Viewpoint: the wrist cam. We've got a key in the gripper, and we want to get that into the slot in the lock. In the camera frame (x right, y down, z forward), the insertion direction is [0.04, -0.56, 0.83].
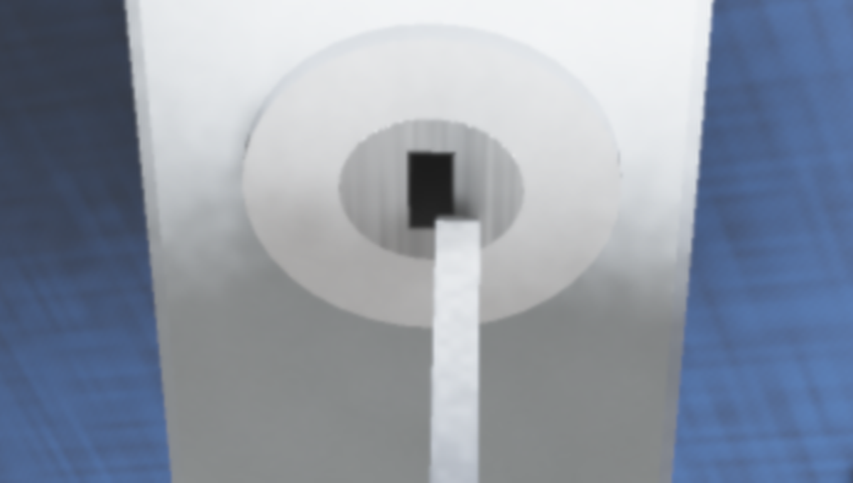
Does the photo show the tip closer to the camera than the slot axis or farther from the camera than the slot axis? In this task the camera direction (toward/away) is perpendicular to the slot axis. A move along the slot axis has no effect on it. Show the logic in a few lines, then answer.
Tip at [457, 226], slot at [431, 190]
Gap along the axis ≈ 0.2 mm
Pushed straight in, it lands at [457, 225]
Its miss has a component of 34.5 px farther from the camera
Scale that way ≈ 11.26 px/mm
Offset = 34.5 / 11.26 = 3.1 mm
So: farther

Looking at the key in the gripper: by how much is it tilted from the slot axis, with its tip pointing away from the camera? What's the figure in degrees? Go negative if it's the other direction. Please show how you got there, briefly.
Tip at [457, 226]
20 mm back along its center line: [454, 453]
If it were straight, that would be at [454, 453]
The difference has a component of 0.0 px closer to the camera
At about 11.58 px/mm, that's 0.0 / 11.58 = 0.0 mm
Its rear end leans asin(0.0 / 20) = 0° that way
So: 0

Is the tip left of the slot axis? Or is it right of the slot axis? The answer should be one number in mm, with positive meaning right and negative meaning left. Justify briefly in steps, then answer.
Tip at [457, 226], slot at [431, 190]
Gap along the axis ≈ 0.2 mm
Pushed straight in, it lands at [457, 225]
Its miss has a component of 27.2 px right
Scale that way ≈ 14.95 px/mm
Offset = 27.2 / 14.95 = 1.8 mm
So: 1.8

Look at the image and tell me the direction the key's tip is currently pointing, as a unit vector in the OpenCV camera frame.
[0.04, -0.56, 0.83]
